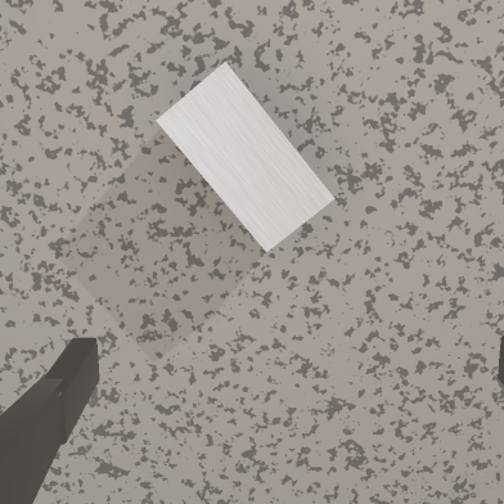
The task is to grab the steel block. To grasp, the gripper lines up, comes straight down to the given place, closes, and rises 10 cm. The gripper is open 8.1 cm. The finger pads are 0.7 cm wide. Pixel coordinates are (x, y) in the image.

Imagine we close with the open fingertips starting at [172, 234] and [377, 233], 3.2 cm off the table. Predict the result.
It slips out as the fingers close.
